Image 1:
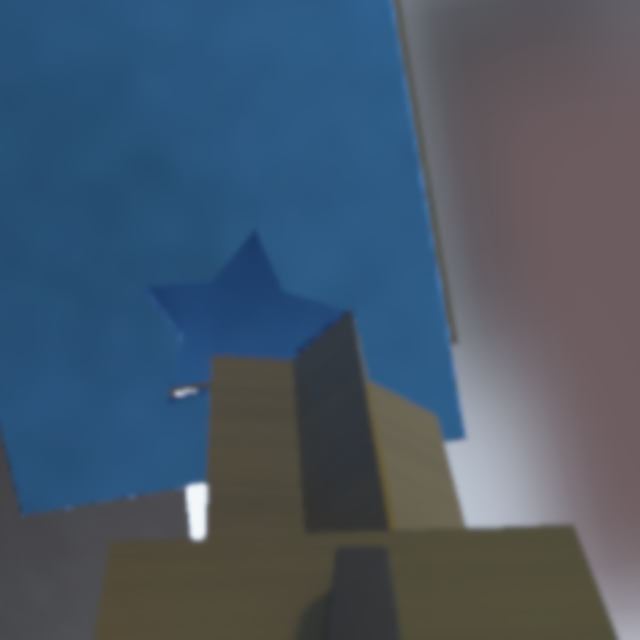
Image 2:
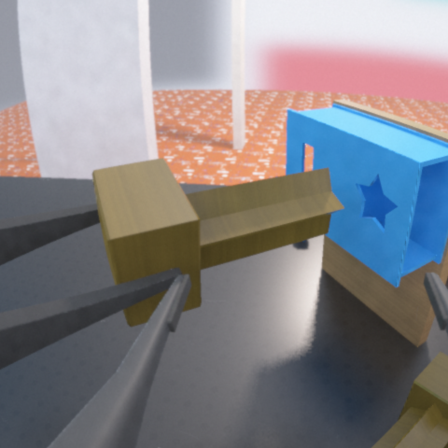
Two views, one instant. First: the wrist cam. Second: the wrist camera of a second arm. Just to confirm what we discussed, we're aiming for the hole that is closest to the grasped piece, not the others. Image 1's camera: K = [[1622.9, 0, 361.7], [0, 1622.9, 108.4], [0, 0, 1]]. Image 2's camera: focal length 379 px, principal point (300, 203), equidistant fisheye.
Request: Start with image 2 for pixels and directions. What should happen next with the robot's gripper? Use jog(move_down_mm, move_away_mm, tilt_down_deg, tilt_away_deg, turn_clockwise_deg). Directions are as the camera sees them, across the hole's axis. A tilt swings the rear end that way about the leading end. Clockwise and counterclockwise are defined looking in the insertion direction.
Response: jog(10.4, 6.3, 2, 1, -10)

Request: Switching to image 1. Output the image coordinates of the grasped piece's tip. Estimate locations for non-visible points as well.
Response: (313, 416)

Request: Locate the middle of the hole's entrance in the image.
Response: (241, 331)

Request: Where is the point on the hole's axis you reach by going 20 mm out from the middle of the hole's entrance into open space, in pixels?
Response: (236, 382)

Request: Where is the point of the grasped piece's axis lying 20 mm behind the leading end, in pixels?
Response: (320, 481)

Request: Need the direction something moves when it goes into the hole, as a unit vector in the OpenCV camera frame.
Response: [-0.04, -0.27, 0.96]

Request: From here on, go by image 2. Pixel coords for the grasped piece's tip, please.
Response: (323, 198)

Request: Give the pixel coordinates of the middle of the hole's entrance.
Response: (374, 203)

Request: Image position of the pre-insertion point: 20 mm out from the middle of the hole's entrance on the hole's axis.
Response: (348, 211)

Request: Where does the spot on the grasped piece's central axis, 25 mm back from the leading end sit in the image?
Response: (280, 208)

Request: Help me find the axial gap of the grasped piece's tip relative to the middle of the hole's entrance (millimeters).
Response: 37.3

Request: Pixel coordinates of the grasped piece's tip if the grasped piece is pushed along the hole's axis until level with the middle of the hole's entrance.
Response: (376, 183)

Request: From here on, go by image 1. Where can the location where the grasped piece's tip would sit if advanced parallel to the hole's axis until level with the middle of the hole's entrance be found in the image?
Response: (312, 315)

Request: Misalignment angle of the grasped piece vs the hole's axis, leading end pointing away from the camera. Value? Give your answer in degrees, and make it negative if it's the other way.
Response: 1

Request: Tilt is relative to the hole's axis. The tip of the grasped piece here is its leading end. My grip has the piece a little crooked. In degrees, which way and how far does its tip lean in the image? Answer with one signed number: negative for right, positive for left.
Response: 2°

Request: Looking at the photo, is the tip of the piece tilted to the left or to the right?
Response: To the left.
